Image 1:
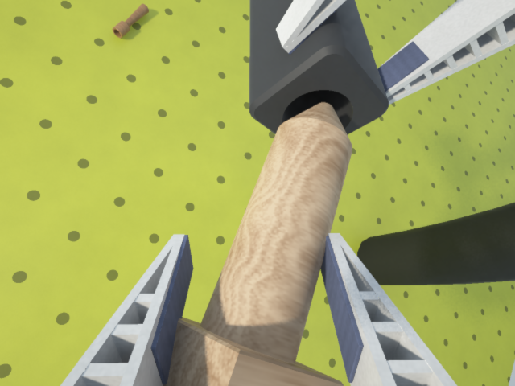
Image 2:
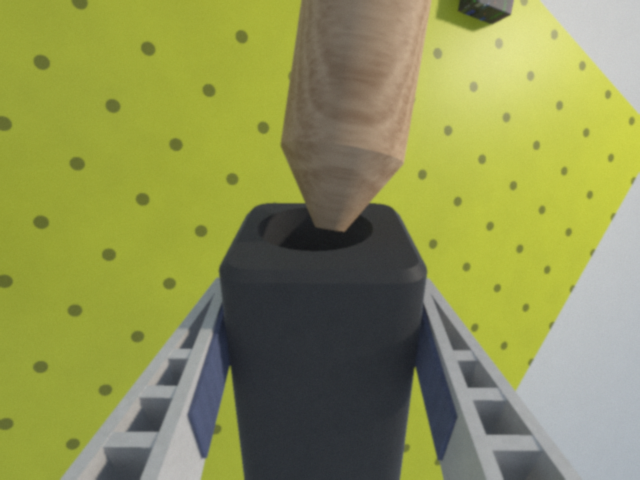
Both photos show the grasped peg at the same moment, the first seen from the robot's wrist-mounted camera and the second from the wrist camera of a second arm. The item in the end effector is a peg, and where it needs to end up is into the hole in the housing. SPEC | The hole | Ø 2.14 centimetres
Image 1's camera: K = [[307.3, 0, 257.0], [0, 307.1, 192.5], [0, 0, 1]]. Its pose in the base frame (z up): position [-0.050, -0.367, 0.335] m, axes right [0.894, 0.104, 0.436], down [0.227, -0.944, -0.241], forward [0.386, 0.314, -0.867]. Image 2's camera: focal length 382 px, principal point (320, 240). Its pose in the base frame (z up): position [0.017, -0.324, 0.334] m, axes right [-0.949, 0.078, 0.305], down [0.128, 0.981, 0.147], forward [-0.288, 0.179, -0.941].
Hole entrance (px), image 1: (317, 118)
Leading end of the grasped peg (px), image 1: (324, 108)
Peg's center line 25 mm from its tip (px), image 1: (300, 181)
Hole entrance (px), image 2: (315, 226)
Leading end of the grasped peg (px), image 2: (330, 228)
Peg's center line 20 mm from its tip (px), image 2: (348, 112)
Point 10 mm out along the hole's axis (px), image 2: (315, 173)
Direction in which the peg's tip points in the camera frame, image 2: [-0.15, 0.99, 0.08]
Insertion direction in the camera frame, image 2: [0.00, 0.91, 0.41]
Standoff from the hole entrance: 1.3 mm
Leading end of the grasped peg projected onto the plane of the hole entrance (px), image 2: (329, 235)
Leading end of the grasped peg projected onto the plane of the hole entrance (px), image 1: (324, 105)
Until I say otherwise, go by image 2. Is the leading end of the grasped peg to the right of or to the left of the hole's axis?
Right
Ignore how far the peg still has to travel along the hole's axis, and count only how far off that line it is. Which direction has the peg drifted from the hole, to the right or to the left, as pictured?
It has drifted to the right.
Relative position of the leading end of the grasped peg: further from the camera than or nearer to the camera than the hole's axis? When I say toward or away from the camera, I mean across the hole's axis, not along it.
Nearer
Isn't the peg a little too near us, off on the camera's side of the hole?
Yes
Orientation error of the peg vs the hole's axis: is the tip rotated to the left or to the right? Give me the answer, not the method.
Left
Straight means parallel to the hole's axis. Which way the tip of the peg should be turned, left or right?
It should be turned to the right.
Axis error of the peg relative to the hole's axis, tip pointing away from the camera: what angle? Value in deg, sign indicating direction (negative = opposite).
-20
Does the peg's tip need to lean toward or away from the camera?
It needs to lean away from the camera.
